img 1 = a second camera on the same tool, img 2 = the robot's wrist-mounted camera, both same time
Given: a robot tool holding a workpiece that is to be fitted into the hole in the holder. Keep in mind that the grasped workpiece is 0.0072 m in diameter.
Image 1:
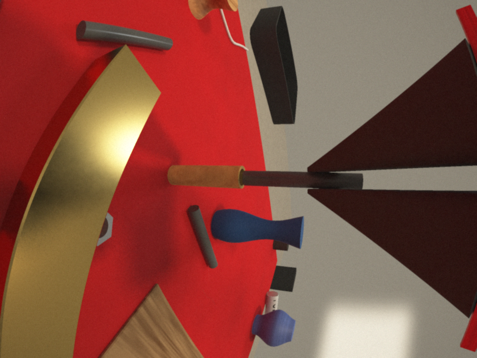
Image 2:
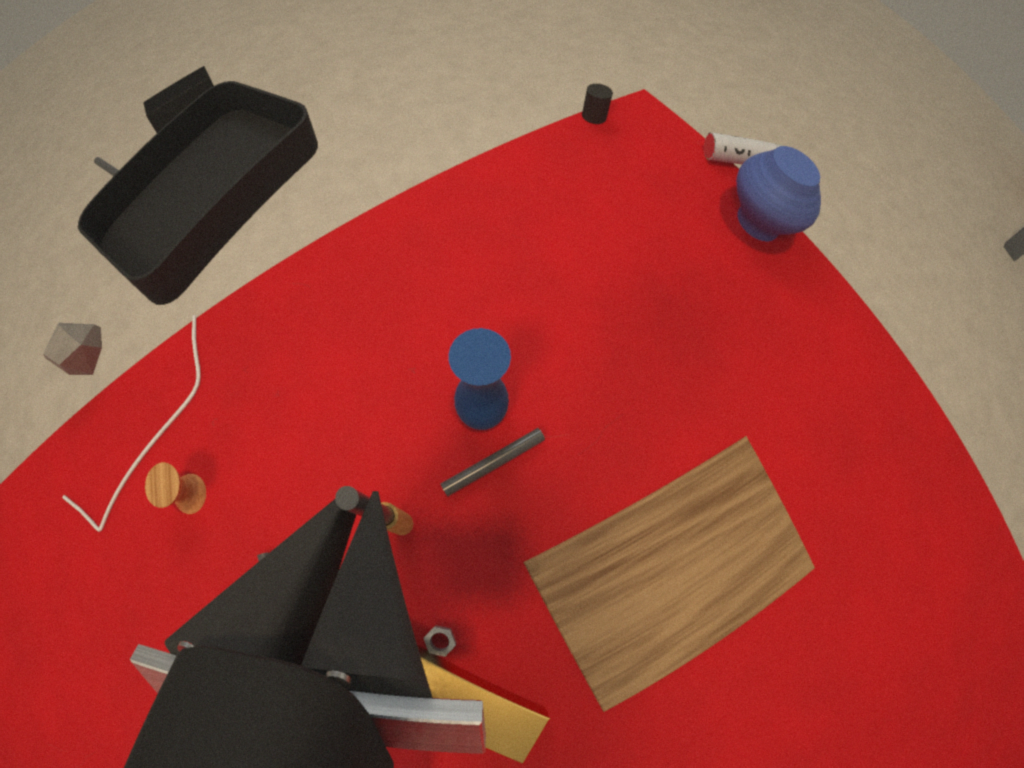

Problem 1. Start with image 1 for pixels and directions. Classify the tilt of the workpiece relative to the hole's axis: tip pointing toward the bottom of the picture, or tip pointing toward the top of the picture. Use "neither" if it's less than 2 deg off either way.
neither
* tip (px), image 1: (244, 178)
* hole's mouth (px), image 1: (242, 177)
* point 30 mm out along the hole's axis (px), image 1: (305, 179)
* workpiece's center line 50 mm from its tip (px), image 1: (352, 181)
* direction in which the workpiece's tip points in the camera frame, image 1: [-0.93, -0.03, 0.36]
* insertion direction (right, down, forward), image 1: [-0.93, -0.03, 0.36]
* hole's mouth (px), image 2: (384, 515)
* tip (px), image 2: (384, 515)
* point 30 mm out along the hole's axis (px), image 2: (367, 507)
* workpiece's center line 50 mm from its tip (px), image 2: (350, 499)
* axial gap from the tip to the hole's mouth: 1.4 mm
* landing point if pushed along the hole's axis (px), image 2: (385, 515)
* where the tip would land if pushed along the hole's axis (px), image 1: (242, 177)
